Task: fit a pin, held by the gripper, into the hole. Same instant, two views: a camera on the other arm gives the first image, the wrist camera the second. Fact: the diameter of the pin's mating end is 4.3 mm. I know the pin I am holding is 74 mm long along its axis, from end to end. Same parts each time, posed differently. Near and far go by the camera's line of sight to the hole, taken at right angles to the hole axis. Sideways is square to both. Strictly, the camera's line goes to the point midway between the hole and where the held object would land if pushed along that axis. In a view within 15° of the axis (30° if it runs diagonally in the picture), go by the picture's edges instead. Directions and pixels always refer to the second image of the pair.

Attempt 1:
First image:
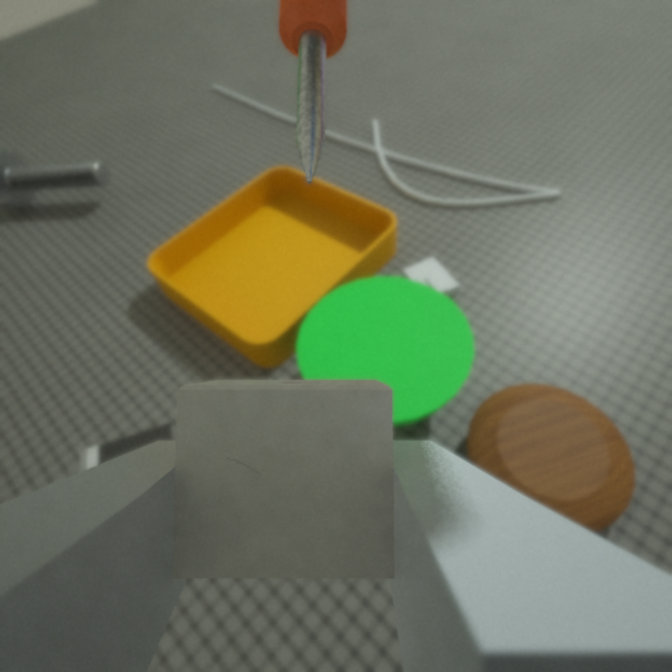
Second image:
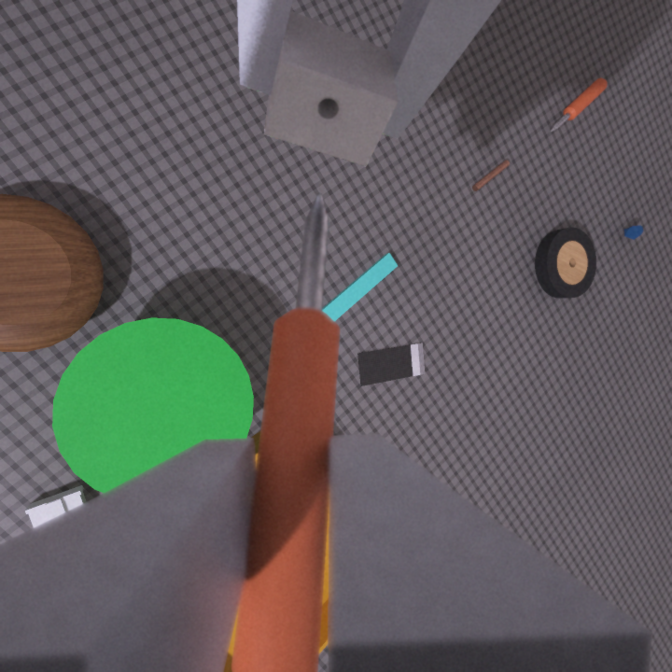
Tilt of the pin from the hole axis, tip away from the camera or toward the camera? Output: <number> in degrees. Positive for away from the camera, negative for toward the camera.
-11

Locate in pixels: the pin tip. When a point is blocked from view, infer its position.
[319, 193]

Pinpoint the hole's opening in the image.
[328, 111]

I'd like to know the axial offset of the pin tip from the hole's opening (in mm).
28 mm

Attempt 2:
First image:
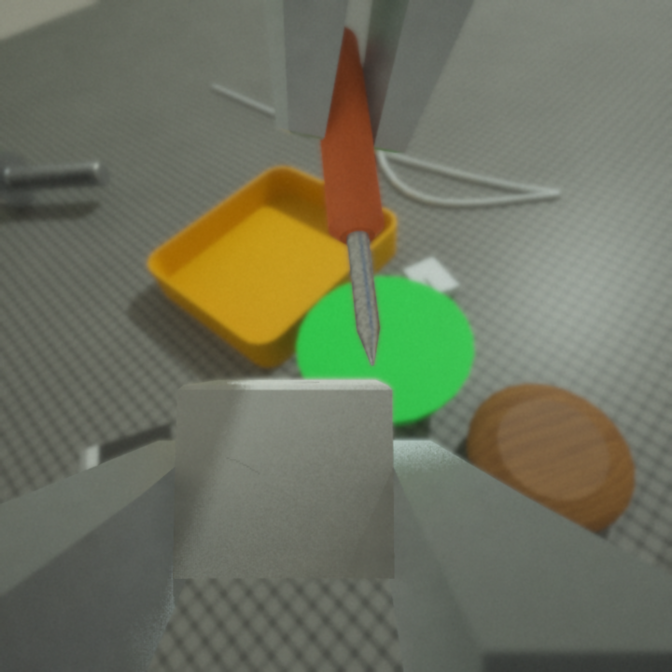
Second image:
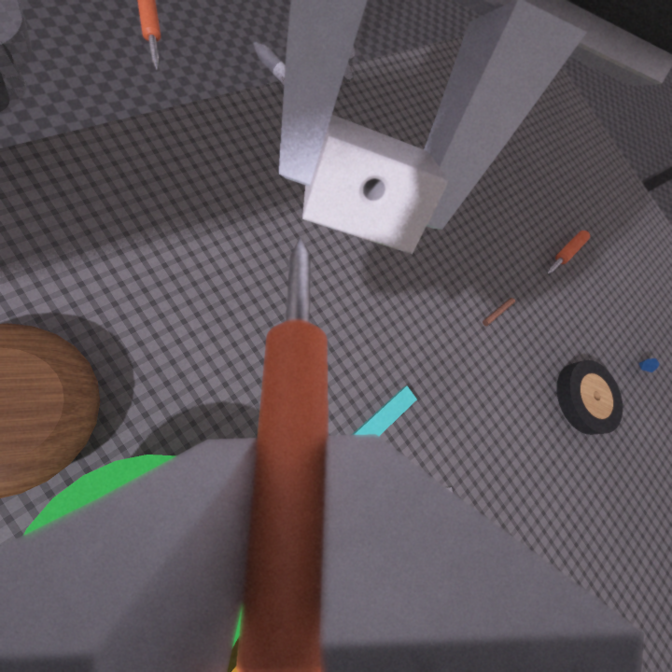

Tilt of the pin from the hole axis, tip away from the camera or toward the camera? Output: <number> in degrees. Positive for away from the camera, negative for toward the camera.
-16

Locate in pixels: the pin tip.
[300, 238]

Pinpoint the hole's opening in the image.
[374, 191]

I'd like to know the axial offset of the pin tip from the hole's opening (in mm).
2 mm

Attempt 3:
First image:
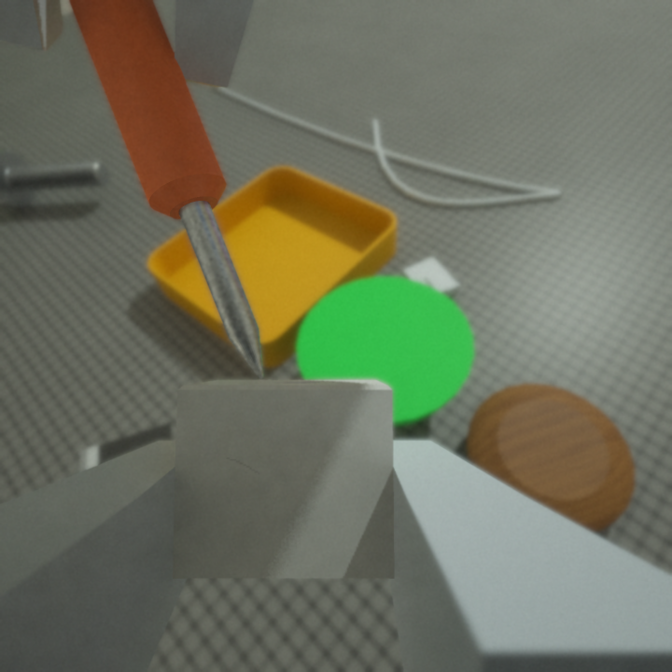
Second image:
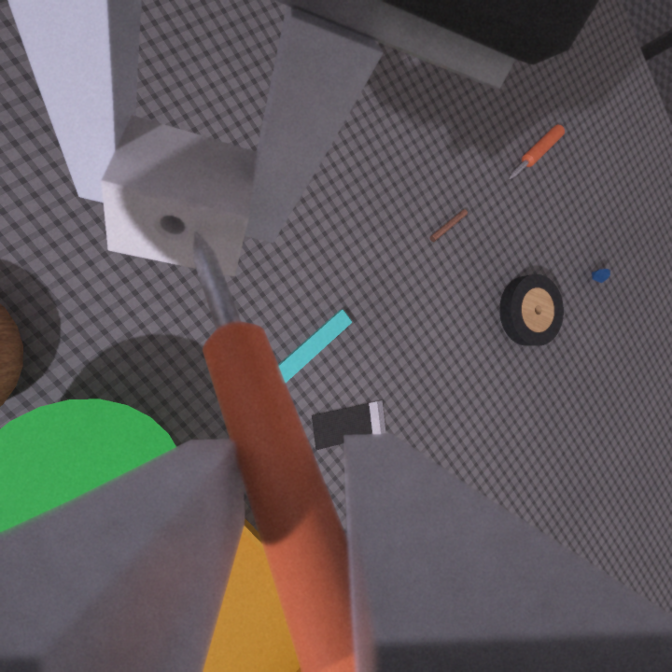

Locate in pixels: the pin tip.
[196, 232]

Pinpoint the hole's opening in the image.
[171, 227]

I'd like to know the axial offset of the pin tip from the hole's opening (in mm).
1 mm
